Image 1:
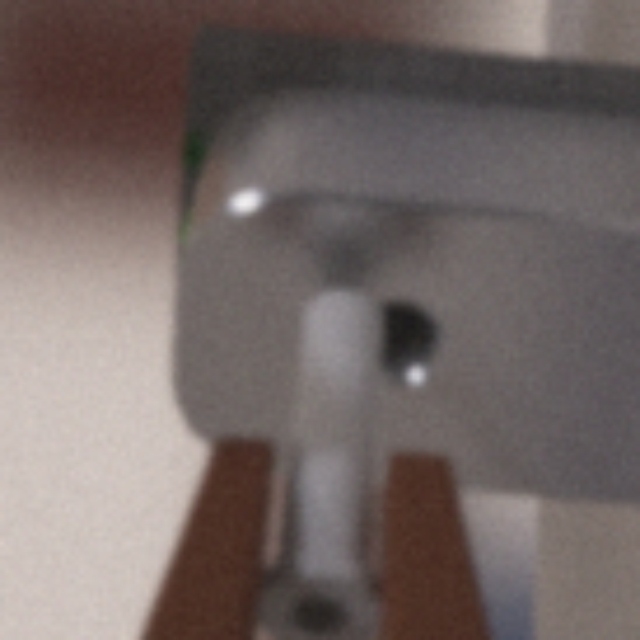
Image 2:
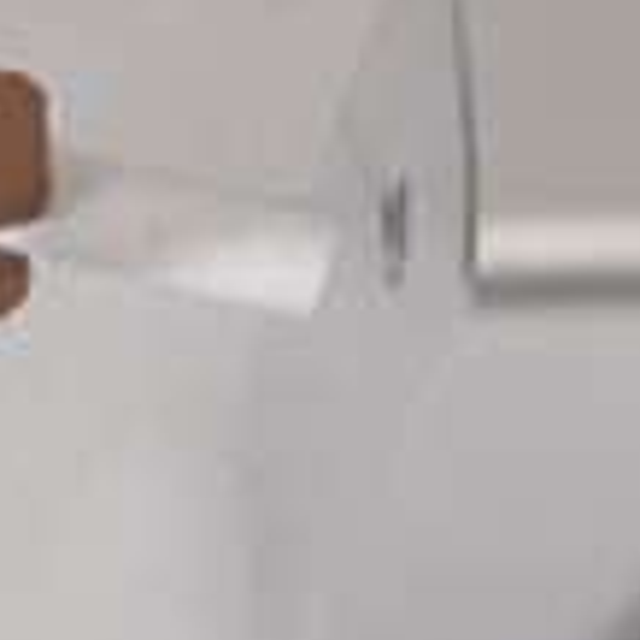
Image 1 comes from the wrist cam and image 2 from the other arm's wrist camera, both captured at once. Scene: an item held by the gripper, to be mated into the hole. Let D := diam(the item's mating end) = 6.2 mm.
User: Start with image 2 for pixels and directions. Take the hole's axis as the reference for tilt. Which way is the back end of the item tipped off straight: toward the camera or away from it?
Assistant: The back end is tipped away from the camera.
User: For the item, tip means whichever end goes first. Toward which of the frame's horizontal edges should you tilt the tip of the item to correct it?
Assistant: Toward the top edge
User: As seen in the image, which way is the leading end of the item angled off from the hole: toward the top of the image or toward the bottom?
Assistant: bottom
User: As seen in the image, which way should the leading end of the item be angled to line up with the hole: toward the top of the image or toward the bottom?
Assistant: top
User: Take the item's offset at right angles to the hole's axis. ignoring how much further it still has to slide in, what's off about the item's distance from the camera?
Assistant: it's too close
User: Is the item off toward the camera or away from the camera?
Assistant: toward the camera
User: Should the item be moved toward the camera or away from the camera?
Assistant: away from the camera
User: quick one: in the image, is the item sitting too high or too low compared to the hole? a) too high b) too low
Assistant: b
